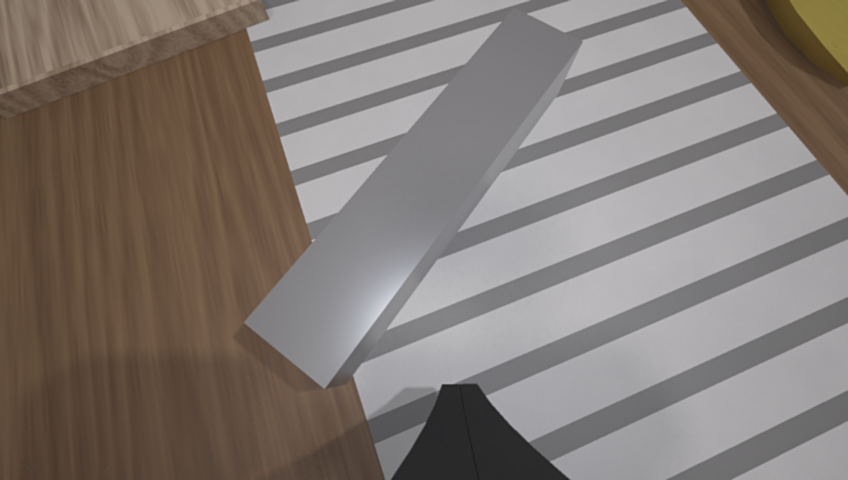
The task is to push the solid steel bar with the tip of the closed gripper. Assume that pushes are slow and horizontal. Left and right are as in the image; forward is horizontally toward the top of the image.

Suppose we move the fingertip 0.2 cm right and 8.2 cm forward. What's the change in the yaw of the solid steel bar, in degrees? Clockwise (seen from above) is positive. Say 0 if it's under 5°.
0
